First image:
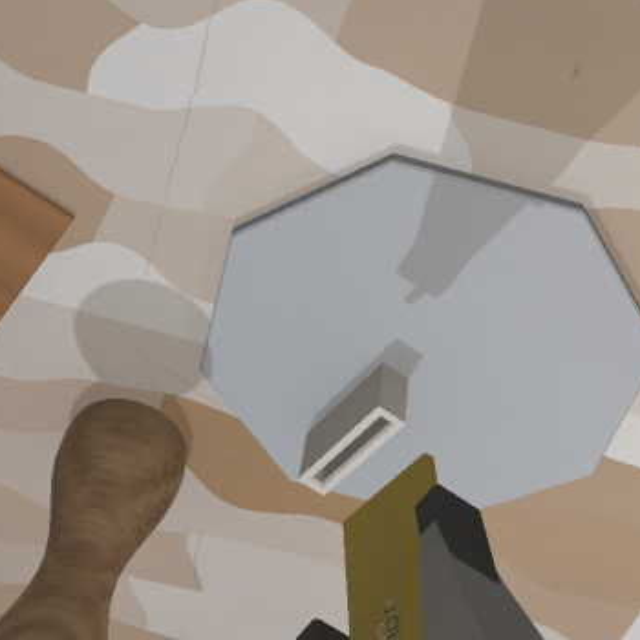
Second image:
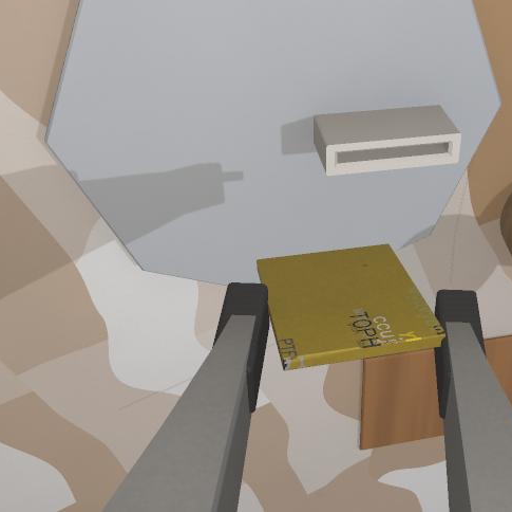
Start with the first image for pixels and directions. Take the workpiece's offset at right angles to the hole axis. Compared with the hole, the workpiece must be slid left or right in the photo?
Left
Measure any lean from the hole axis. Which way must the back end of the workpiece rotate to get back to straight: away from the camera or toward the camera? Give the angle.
Toward the camera, 6°
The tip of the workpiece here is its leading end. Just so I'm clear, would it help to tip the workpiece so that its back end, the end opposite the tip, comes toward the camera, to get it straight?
Yes
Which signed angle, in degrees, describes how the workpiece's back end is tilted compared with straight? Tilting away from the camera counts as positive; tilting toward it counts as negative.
+6°
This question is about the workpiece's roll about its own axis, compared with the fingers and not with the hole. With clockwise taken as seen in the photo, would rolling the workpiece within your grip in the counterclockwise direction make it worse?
Yes
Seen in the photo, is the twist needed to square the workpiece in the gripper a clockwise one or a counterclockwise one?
It's a clockwise twist.
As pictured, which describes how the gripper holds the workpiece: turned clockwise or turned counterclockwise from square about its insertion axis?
It's held turned counterclockwise from square.
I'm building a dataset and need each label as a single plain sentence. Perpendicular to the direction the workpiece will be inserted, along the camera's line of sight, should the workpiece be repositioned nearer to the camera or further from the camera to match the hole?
It should be repositioned further from the camera.
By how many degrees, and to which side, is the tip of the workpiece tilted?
9° to the left
